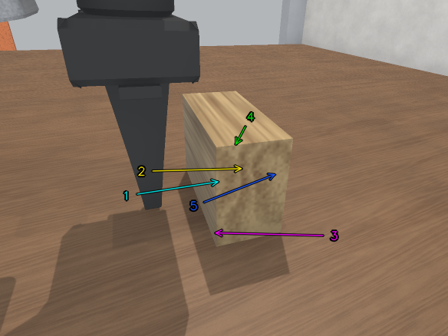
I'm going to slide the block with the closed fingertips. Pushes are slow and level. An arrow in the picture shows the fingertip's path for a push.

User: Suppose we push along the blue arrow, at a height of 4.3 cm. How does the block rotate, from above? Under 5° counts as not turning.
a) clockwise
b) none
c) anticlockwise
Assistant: c
